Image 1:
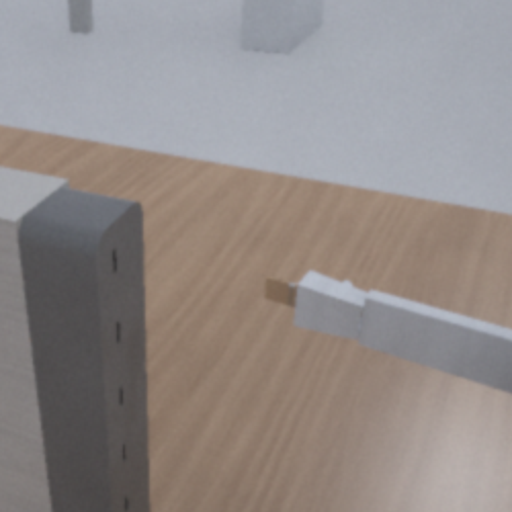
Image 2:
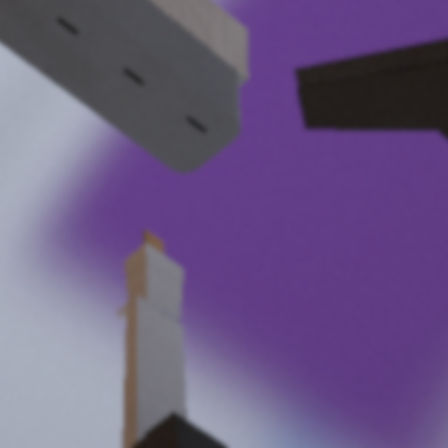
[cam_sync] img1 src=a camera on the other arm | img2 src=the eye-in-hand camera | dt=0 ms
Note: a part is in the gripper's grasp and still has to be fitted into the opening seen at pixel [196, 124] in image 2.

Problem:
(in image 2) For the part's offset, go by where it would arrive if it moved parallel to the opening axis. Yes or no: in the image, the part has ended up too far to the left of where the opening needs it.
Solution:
Yes
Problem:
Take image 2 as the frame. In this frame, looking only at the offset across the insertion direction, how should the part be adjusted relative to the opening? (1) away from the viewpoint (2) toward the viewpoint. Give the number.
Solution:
2
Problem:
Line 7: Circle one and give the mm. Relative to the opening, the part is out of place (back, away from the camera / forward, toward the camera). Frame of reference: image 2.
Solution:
Back, away from the camera, 3.7 mm
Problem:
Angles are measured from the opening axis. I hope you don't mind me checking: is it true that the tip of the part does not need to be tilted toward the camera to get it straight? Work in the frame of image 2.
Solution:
No
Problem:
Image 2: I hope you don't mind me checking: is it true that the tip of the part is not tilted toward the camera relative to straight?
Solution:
Yes
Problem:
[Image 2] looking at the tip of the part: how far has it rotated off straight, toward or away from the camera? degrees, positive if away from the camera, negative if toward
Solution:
+5.4°
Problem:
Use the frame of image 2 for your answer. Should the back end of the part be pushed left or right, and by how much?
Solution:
Left, 4.7°
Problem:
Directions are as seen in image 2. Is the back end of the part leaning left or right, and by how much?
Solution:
Right, 4.7°
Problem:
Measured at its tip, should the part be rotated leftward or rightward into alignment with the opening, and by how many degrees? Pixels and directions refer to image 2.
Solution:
Rightward, 4.7°
